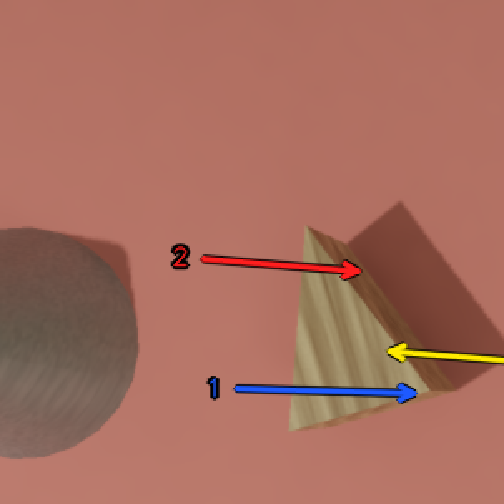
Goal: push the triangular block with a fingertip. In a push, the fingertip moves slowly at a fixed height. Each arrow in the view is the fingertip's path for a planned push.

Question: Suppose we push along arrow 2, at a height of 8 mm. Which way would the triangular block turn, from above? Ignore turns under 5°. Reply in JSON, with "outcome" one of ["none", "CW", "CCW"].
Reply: {"outcome": "CW"}
